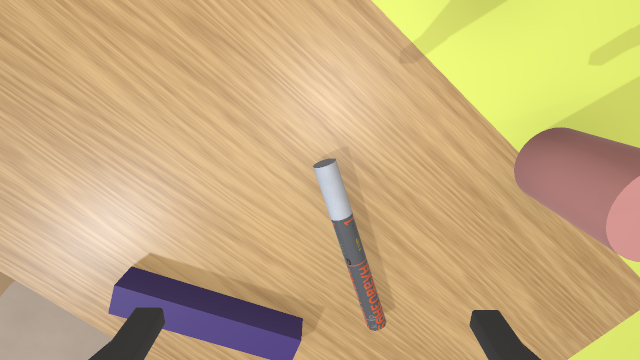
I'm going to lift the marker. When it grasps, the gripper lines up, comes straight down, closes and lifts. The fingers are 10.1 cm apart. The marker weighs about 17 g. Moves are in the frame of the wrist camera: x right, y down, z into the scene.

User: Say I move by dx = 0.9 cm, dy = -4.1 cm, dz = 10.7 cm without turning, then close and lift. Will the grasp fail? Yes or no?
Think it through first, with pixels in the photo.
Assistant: Open fingertips: (253, 185) and (411, 187)
Their height above the table: 2.3 cm
Way in: clear.
Between the pads: nothing. They close 0.7 cm short of it.
Answer: Yes
